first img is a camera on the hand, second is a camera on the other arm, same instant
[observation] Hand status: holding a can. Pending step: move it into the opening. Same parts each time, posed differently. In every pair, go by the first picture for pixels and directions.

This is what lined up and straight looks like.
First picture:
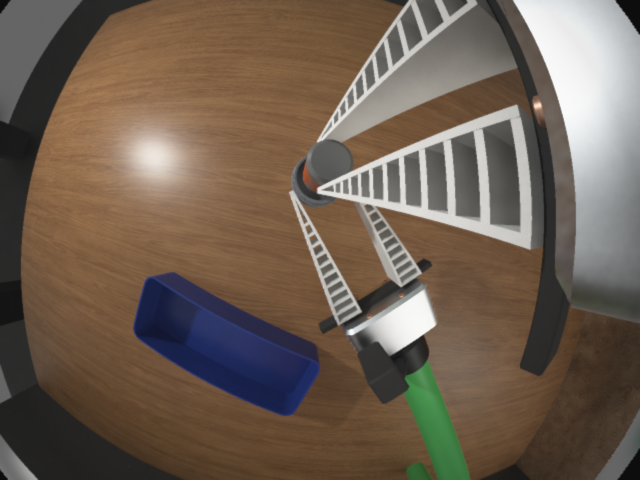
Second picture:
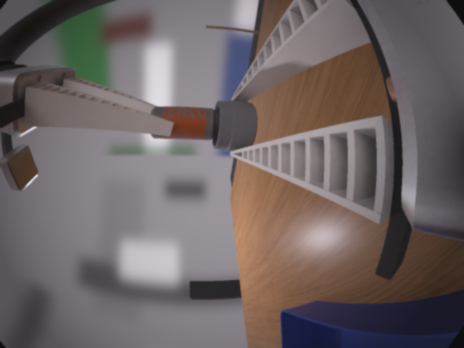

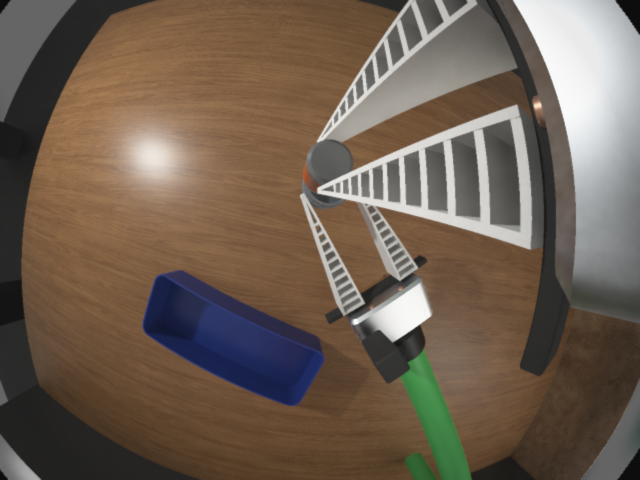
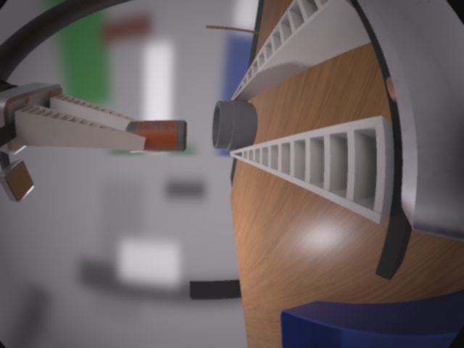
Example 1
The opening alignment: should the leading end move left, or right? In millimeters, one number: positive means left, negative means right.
-10.8
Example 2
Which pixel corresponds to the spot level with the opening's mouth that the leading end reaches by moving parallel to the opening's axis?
(316,181)

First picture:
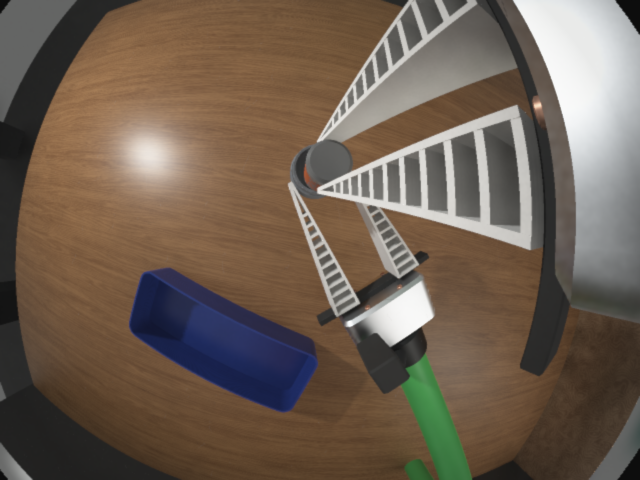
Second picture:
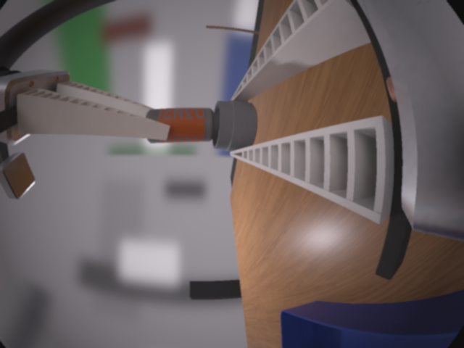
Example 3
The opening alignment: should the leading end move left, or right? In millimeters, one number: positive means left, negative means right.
+1.5
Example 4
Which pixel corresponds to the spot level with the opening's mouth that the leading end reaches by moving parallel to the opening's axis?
(320,176)

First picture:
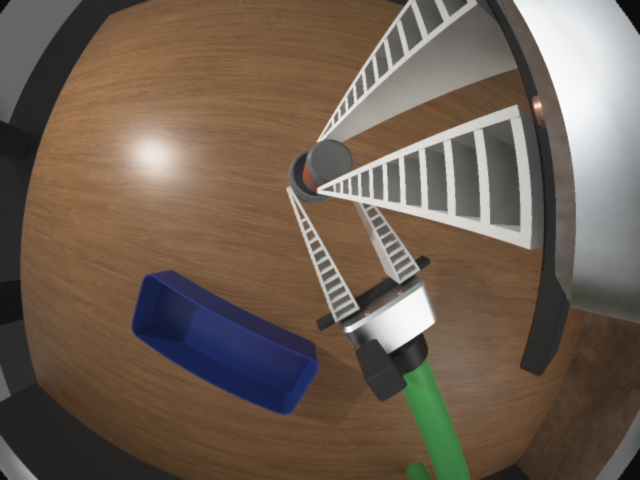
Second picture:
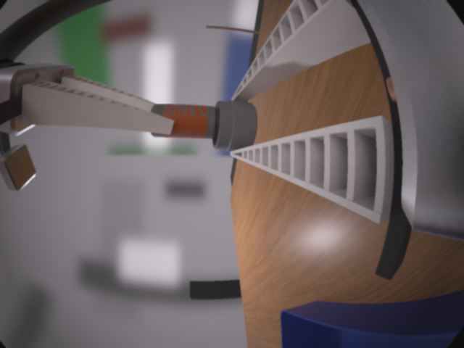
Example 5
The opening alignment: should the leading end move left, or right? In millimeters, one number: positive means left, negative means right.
+2.4
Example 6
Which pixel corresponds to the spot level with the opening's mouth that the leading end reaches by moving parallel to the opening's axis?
(320,177)

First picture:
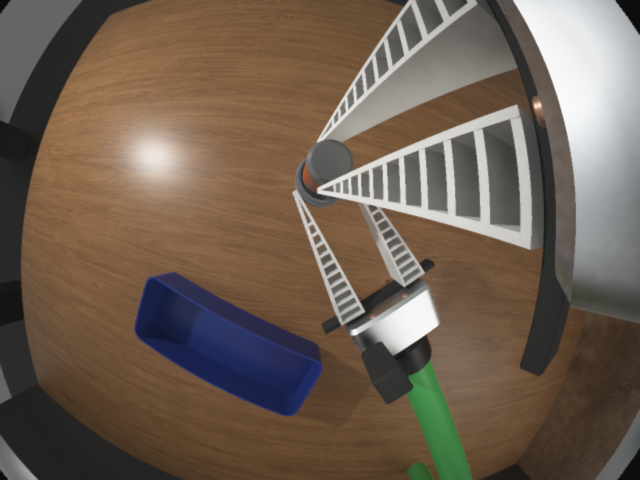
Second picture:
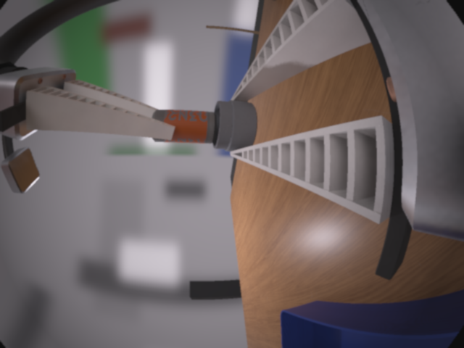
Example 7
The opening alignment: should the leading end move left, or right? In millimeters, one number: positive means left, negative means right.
-2.8
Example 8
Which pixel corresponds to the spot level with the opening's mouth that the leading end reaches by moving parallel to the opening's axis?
(320,176)
